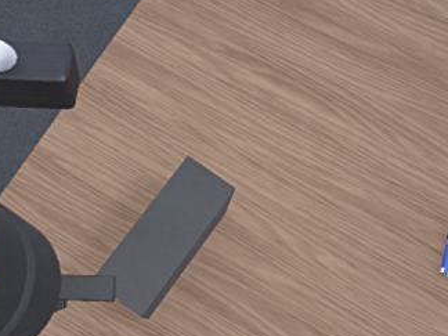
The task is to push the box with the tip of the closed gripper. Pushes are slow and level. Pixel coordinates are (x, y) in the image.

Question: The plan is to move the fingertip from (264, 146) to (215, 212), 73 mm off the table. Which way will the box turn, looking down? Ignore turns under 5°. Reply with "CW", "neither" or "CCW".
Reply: CW
